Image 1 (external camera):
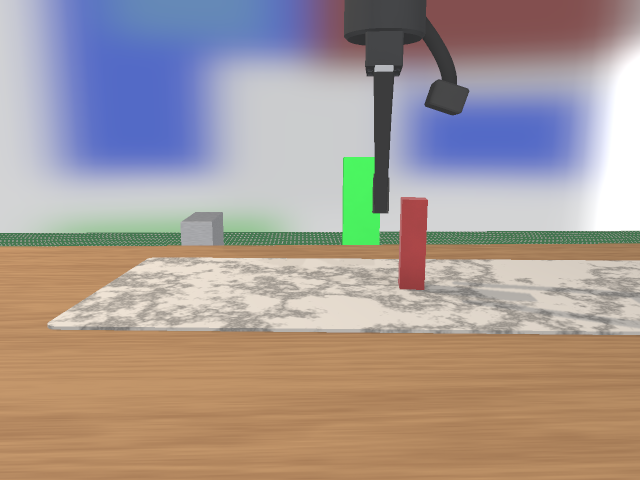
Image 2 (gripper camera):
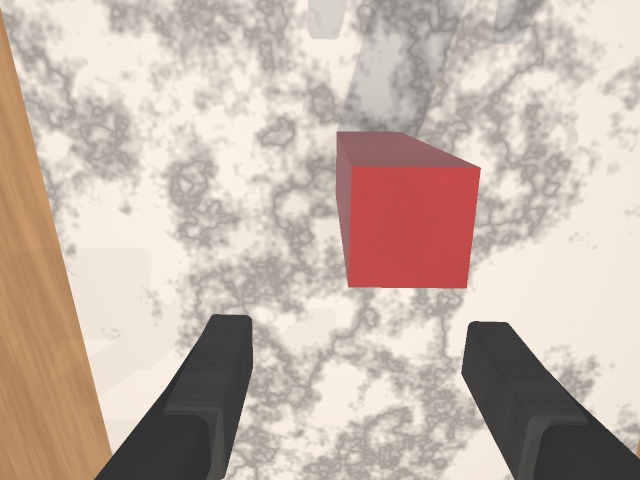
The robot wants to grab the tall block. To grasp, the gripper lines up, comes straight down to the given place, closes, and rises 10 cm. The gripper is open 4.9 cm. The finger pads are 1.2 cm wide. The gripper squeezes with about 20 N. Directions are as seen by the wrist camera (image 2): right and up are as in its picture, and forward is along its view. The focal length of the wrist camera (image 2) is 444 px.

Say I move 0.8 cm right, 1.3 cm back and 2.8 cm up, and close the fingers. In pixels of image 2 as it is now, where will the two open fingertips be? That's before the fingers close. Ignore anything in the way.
(283, 218) and (524, 225)

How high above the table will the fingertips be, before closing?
7.9 cm

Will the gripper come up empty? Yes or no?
No

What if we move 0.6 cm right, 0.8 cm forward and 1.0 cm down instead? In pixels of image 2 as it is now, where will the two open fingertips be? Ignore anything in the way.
(281, 375) and (476, 381)

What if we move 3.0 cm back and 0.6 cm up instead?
(225, 349) and (522, 357)

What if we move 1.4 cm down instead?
(252, 402) and (463, 408)

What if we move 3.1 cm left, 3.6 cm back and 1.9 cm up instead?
(9, 271) and (334, 280)
